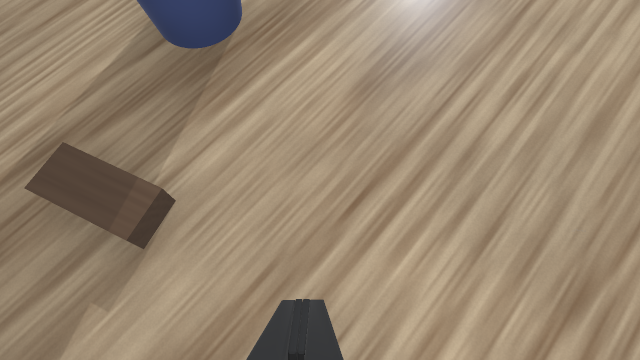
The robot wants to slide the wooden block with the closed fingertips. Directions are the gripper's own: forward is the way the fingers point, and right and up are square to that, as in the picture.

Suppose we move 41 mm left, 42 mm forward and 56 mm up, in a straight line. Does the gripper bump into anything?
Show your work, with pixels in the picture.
Path of the gripper's tip: [303, 305] to [207, 136]
Height above the table: 8 mm to 8 mm
Nothing is in the way.
Answer: No
